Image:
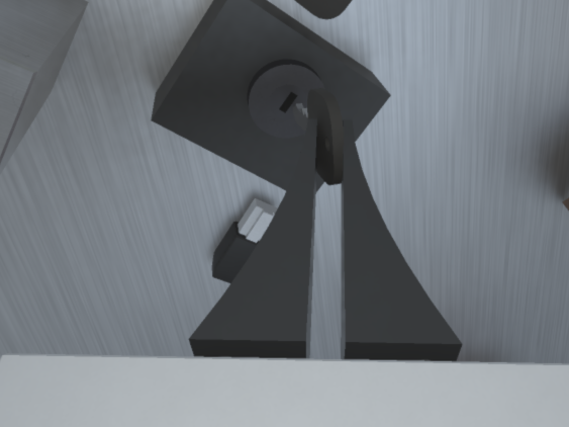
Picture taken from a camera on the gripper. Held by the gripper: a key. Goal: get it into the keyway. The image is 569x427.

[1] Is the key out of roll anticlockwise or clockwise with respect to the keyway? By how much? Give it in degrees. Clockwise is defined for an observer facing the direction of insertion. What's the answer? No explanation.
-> 37 deg anticlockwise

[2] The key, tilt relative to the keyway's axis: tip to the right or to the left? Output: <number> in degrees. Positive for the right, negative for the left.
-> -8

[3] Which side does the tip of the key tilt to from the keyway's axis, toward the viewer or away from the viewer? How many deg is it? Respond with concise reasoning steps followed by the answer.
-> Tip at (295, 109)
30 mm back along its center line: (320, 131)
If it were straight, that would be at (311, 148)
The difference has a component of 12.1 px toward the viewer
At about 3.05 px/mm, that's 12.1 / 3.05 = 4.0 mm
Its rear end leans asin(4.0 / 30) = 8° that way, so its tip points away from the viewer
=> 8 deg away

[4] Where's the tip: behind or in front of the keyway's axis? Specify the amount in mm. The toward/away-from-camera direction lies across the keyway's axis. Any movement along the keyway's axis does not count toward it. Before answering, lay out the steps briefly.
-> Tip at (295, 109), keyway at (288, 102)
Gap along the axis ≈ 3.1 mm
Pushed straight in, it lands at (294, 105)
Its miss has a component of 5.4 px away from the viewer
Scale that way ≈ 2.71 px/mm
Offset = 5.4 / 2.71 = 2.0 mm
=> 2.0 mm behind

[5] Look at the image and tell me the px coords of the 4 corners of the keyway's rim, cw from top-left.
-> (291, 91), (297, 95), (285, 113), (278, 109)

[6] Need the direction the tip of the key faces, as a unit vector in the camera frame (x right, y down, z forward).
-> [-0.29, -0.30, 0.91]

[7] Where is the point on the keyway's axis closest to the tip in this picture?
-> (289, 105)
